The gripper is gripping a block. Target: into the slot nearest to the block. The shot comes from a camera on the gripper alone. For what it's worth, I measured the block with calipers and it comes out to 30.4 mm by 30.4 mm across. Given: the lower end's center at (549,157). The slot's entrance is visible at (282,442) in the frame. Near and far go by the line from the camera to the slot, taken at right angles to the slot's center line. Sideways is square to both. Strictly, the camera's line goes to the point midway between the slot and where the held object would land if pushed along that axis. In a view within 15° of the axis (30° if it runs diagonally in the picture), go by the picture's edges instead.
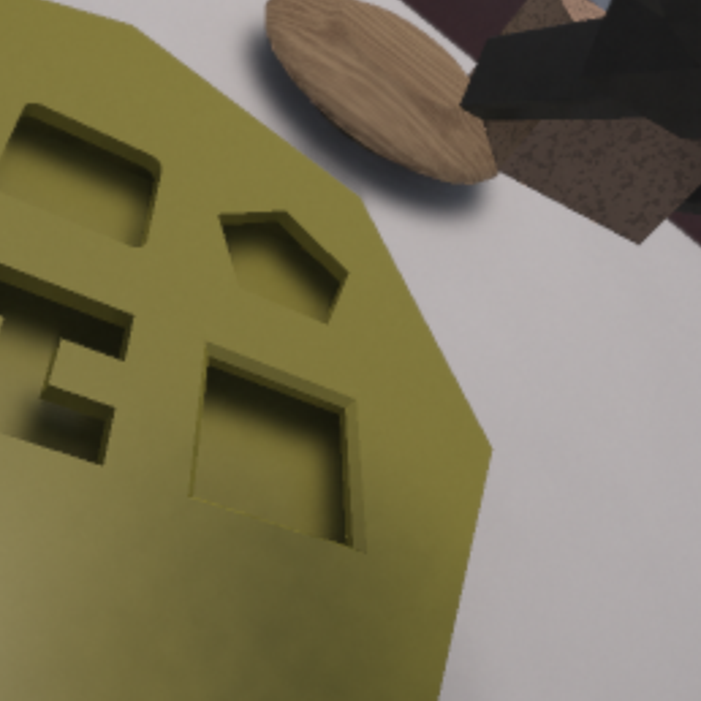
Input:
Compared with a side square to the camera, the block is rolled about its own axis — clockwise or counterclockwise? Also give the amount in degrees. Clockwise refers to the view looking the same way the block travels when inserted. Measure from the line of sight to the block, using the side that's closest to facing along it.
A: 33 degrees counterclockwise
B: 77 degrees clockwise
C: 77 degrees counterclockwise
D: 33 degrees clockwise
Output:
A
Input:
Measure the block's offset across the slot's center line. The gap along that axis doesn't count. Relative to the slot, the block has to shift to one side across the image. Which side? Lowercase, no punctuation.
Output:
left
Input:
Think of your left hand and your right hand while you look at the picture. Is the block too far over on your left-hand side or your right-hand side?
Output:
It's too far over on the right-hand side.
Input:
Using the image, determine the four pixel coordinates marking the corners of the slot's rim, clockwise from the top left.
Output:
(212,350), (349,403), (358,542), (198,490)
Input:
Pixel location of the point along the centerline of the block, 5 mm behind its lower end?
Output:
(567,136)
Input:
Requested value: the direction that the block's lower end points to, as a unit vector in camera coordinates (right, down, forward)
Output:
[-0.55, 0.72, 0.42]
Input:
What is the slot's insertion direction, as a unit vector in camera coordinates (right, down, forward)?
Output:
[-0.55, 0.72, 0.42]
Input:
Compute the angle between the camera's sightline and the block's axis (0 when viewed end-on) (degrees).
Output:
71
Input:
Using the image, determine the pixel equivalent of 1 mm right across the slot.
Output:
4.7
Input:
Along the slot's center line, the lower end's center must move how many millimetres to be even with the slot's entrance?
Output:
88.4 mm
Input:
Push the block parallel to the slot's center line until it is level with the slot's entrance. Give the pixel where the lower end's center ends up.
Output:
(292,448)
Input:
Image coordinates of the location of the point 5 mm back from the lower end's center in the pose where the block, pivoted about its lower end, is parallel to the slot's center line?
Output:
(567,136)
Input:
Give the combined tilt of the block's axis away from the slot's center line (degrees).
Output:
0
